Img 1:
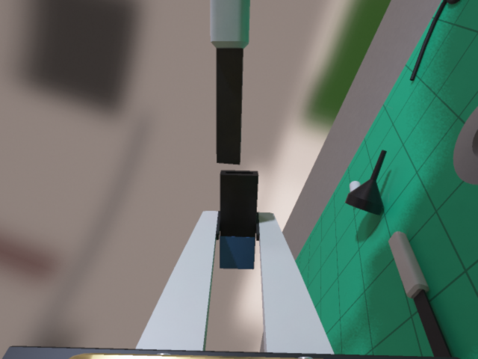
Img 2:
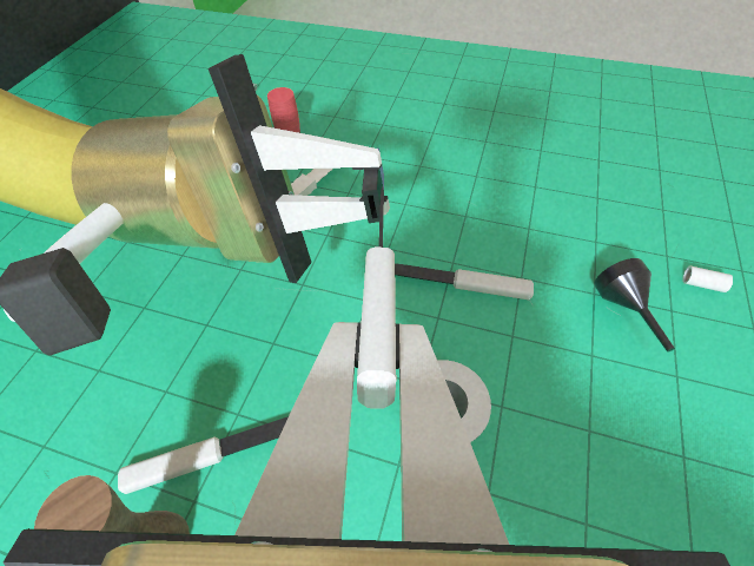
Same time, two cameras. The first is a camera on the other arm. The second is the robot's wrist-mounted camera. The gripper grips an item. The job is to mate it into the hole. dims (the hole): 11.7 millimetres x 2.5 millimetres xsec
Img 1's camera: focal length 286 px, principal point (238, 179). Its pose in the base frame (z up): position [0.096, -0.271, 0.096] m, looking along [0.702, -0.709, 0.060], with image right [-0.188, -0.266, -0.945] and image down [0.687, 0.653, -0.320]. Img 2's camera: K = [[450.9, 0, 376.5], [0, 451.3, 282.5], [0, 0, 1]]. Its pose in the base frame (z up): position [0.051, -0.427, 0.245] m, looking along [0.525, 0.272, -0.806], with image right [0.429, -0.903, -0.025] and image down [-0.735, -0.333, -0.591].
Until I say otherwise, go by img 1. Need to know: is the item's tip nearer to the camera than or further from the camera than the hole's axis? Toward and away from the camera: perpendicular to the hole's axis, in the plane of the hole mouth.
further
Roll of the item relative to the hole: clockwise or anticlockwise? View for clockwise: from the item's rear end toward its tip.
clockwise
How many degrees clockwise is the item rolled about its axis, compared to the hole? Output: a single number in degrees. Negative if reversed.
11
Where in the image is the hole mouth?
(239, 172)
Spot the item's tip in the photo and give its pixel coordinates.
(228, 163)
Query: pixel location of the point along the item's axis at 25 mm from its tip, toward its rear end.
(229, 105)
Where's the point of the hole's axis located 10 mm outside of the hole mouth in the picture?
(239, 149)
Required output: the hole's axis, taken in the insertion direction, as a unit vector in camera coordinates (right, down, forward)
[-0.02, 0.95, 0.32]
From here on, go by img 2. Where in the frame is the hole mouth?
(372, 206)
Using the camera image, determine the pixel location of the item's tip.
(382, 197)
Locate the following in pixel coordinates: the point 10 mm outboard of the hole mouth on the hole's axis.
(371, 218)
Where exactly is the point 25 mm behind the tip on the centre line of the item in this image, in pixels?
(381, 228)
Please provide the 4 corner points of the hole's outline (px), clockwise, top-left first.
(367, 195), (372, 194), (377, 217), (372, 218)
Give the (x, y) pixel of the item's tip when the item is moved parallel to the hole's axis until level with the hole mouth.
(382, 195)
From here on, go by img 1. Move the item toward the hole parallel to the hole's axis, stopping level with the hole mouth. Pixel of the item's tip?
(228, 169)
